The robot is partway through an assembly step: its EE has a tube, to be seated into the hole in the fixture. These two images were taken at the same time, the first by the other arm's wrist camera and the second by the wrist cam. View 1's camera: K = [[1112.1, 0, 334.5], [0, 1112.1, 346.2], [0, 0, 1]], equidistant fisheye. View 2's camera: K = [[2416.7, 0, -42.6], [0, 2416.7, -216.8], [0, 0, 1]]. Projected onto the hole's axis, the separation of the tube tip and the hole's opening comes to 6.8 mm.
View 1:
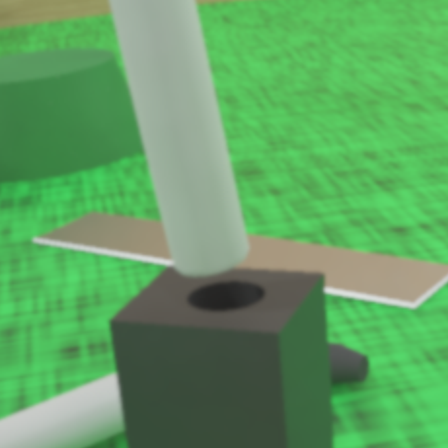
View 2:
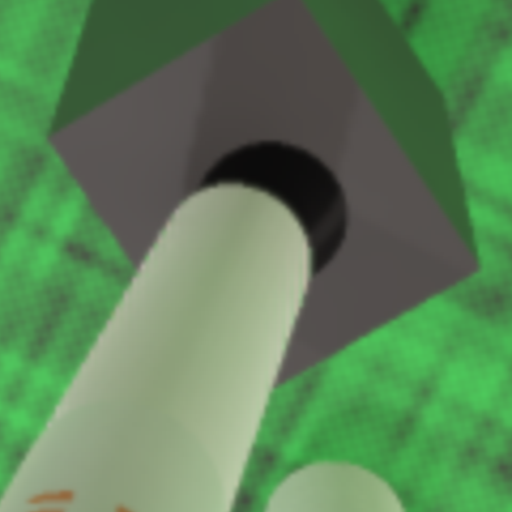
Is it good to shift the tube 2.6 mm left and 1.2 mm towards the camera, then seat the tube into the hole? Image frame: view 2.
No. That move goes the wrong way. Swing the tube's tail end 6° right and 4° away from the camera, pivoting on its tip. Move the tube 2.6 mm right and 1.2 mm towards the camera. Then guide it straight in.
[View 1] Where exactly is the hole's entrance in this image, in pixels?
(226, 295)
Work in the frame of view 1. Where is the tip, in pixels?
(212, 261)
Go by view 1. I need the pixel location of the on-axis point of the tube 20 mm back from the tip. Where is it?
(183, 138)
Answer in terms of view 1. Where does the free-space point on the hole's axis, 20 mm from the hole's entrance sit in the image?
(215, 174)
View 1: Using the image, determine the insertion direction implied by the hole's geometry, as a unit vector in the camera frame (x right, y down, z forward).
[0.05, 0.90, 0.43]
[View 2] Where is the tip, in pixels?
(235, 256)
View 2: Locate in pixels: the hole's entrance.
(270, 214)
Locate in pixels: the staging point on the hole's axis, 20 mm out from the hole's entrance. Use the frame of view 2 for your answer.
(268, 305)
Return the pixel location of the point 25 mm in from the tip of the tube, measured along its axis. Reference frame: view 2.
(190, 353)
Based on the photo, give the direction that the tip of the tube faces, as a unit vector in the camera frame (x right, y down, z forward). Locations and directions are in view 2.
[0.24, -0.08, 0.97]
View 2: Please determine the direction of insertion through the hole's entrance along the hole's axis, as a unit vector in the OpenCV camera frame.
[0.13, -0.16, 0.98]
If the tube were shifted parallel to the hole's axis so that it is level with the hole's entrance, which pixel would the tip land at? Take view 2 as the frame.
(237, 227)
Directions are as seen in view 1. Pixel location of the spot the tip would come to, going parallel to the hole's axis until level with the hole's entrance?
(216, 302)
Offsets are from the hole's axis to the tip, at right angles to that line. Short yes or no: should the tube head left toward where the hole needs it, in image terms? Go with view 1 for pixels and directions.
No
